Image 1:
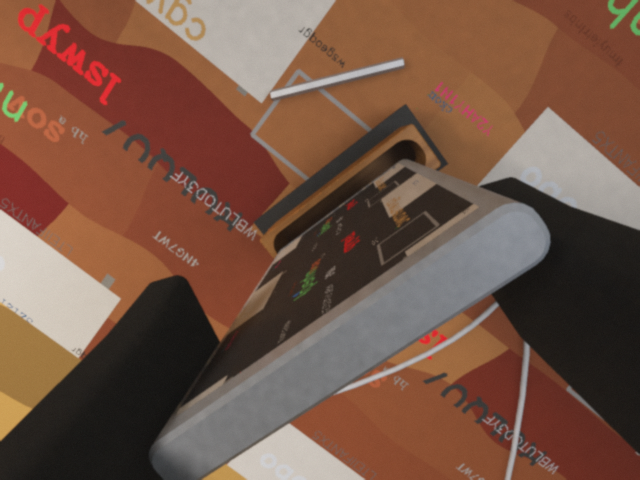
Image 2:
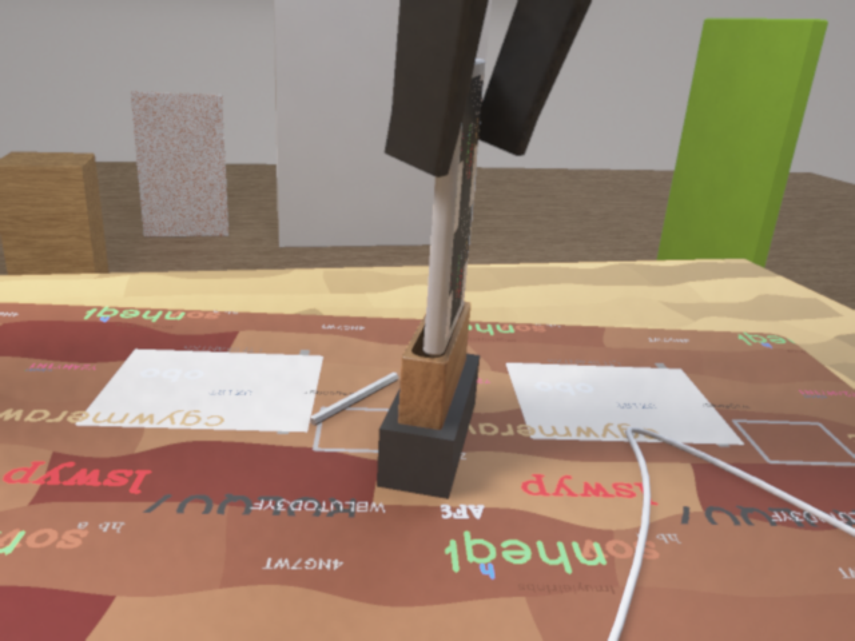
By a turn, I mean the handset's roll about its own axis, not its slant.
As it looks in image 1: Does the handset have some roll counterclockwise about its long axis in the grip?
yes
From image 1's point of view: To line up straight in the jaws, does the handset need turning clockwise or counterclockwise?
clockwise
